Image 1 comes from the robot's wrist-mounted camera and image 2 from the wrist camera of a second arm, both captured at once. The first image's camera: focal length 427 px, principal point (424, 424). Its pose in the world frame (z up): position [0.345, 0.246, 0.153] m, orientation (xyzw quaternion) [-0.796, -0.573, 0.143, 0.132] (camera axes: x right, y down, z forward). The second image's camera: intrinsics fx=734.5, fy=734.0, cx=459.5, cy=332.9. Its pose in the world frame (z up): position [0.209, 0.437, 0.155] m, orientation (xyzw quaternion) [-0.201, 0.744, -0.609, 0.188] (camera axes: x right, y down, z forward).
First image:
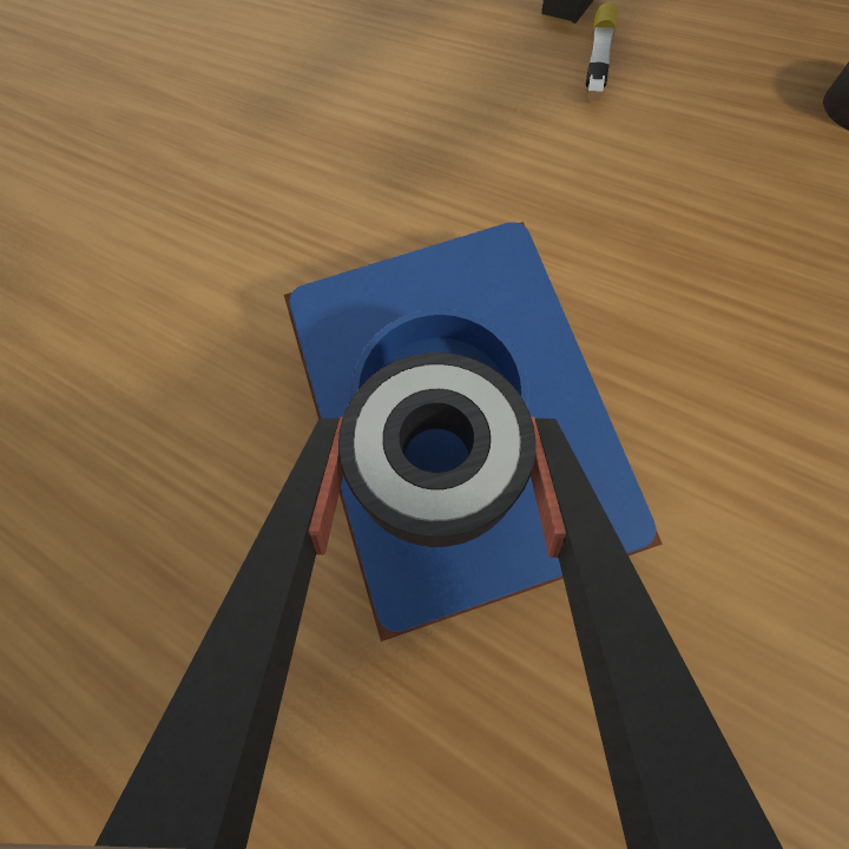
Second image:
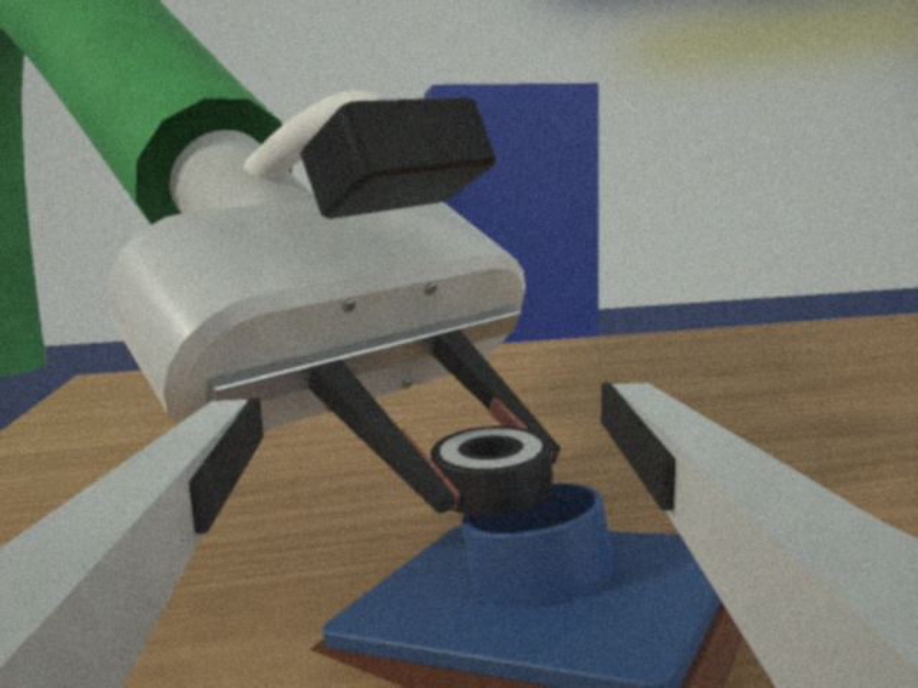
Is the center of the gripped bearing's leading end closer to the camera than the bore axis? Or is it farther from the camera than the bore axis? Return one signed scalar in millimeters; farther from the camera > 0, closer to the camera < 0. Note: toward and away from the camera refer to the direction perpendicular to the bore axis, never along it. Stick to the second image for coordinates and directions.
13.3
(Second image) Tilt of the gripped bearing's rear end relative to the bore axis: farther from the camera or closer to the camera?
closer
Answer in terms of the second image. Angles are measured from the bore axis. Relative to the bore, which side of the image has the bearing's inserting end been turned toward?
Left
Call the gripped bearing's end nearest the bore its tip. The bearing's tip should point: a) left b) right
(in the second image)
b
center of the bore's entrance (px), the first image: (439, 389)
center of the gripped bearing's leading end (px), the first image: (436, 458)
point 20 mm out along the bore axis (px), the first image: (440, 359)
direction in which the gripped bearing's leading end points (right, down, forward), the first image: [0.03, 0.38, 0.92]
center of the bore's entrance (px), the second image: (530, 506)
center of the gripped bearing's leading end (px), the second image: (493, 488)
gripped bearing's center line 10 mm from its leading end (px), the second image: (491, 458)
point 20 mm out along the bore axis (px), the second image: (518, 441)
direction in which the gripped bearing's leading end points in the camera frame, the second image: [0.07, 0.97, 0.23]
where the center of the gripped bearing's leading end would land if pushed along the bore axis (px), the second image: (495, 498)
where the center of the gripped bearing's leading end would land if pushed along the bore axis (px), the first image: (436, 460)
